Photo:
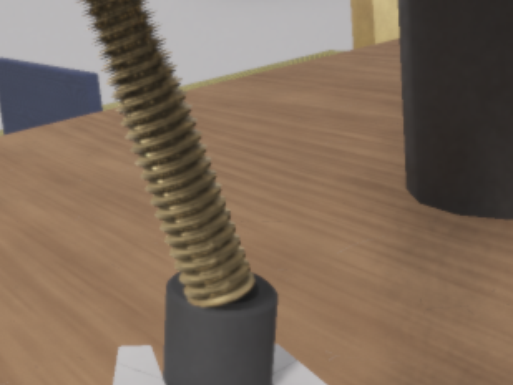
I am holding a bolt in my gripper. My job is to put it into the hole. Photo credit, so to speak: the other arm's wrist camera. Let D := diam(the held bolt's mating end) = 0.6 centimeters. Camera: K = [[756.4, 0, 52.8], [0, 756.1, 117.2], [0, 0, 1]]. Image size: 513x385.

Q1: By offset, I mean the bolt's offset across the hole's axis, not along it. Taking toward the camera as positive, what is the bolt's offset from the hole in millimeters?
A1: 4 mm

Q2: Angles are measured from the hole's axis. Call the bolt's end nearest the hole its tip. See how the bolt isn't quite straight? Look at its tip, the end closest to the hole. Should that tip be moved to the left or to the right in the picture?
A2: Left

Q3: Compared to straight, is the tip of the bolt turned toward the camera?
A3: Yes

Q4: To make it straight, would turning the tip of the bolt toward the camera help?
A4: No
